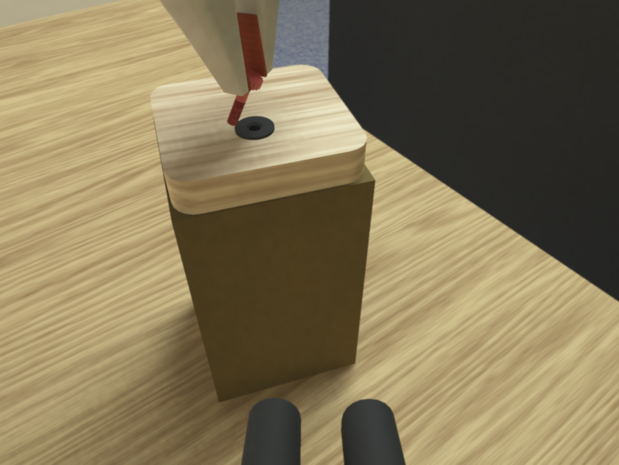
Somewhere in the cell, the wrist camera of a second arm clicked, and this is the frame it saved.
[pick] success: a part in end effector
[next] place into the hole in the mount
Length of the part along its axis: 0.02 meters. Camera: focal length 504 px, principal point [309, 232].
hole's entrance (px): [254, 126]
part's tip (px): [231, 122]
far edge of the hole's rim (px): [254, 123]
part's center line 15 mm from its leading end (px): [245, 87]
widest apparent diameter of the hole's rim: 12 px
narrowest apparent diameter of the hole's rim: 6 px
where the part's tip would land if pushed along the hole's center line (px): [233, 134]
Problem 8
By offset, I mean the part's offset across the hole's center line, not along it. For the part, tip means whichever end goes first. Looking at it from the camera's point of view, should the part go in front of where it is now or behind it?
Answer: behind
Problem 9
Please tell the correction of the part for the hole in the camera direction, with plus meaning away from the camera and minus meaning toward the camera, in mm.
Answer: +4 mm
